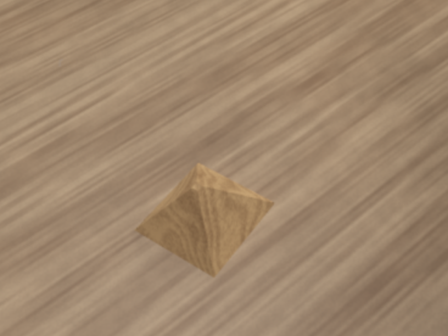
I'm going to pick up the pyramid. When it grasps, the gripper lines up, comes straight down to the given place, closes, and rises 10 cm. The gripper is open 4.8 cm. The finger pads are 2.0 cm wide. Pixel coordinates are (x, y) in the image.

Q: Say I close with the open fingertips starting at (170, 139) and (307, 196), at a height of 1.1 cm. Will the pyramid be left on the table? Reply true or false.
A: true
